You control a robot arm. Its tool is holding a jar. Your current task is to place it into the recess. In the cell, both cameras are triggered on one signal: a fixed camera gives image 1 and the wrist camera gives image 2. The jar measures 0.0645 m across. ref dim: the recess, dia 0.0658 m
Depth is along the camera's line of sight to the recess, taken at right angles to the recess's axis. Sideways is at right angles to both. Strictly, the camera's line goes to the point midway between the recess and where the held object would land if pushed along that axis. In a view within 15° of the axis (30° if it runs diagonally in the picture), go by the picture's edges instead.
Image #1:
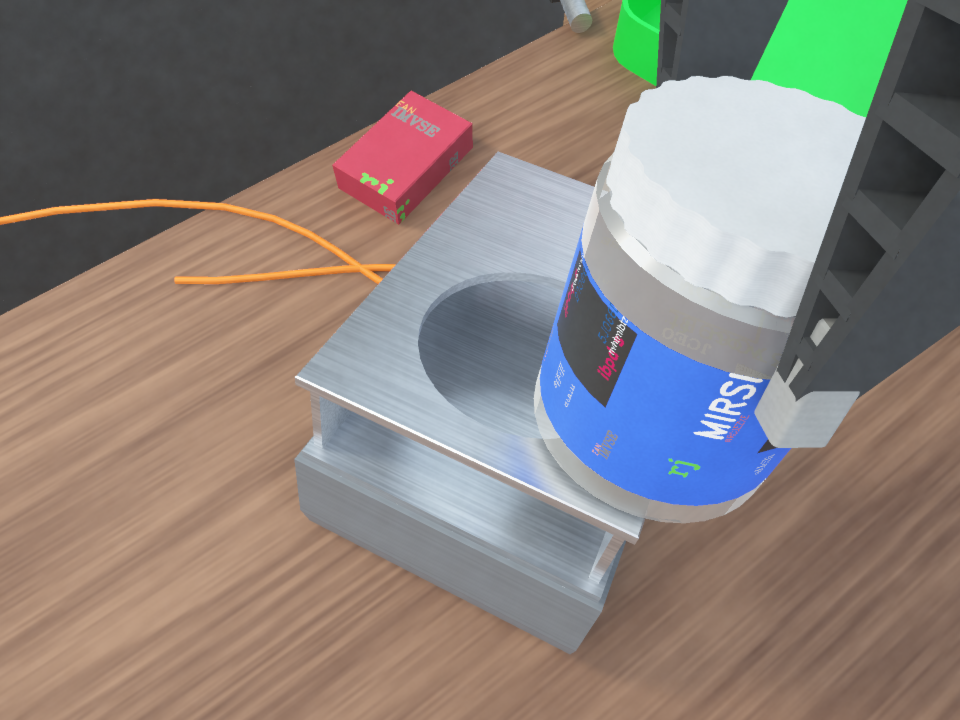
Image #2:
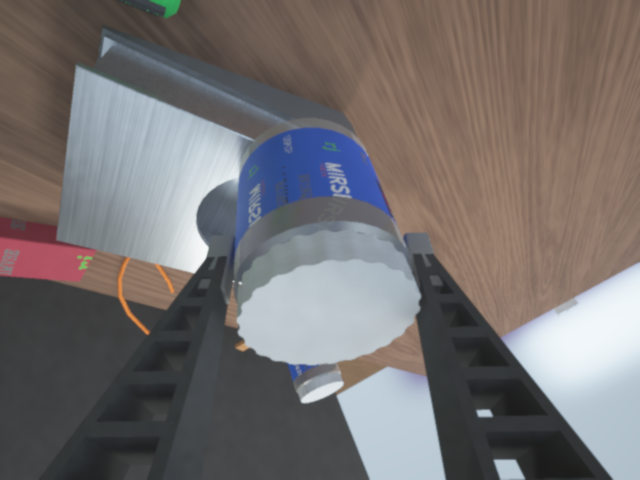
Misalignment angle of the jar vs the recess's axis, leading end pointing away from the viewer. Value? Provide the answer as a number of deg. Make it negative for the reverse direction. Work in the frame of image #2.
0
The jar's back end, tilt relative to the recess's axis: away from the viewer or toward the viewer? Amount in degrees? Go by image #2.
0°
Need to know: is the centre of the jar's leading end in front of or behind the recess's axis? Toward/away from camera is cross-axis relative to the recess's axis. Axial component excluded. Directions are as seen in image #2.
In front
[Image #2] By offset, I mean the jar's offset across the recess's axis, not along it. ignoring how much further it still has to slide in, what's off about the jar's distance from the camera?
it's too close
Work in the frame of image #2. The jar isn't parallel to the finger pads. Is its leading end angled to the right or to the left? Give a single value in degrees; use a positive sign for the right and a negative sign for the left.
-7
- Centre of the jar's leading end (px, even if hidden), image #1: (648, 419)
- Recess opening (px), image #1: (529, 346)
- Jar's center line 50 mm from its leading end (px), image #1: (718, 286)
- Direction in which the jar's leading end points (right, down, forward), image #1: [-0.12, 0.66, 0.74]
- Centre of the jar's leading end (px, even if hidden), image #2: (305, 177)
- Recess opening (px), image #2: (258, 225)
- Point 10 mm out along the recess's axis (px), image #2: (258, 238)
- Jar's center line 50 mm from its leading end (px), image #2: (318, 250)
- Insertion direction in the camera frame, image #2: [-0.12, -0.70, 0.71]
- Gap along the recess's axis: 0.5 mm
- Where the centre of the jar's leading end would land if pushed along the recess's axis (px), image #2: (305, 177)
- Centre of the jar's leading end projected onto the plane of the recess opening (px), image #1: (647, 421)
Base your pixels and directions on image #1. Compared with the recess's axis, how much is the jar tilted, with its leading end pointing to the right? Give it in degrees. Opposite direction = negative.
0
